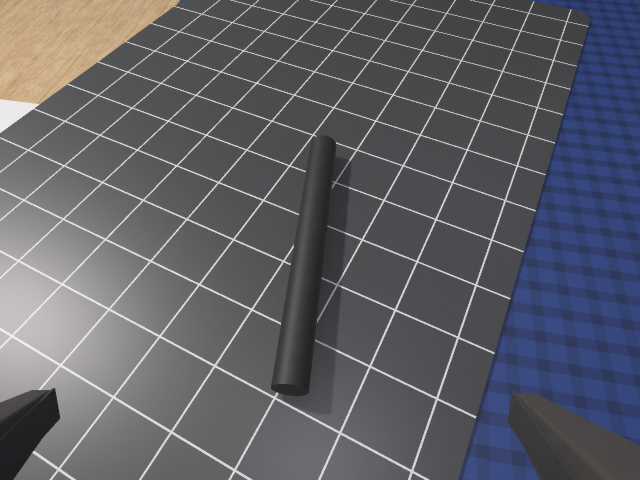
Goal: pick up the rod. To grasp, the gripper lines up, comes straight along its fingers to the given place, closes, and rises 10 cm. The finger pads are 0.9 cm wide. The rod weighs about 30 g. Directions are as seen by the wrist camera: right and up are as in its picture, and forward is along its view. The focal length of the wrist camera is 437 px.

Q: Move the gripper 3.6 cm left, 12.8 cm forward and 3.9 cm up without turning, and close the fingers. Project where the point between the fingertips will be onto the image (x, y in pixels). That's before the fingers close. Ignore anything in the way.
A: (235, 241)

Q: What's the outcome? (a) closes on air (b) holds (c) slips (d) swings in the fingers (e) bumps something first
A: b

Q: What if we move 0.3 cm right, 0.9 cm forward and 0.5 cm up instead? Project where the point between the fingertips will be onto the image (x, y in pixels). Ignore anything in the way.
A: (296, 374)

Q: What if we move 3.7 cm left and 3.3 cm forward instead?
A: (176, 365)

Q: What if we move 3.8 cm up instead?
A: (282, 250)

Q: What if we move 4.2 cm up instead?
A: (282, 231)

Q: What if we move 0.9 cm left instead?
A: (246, 404)

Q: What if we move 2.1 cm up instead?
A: (282, 319)
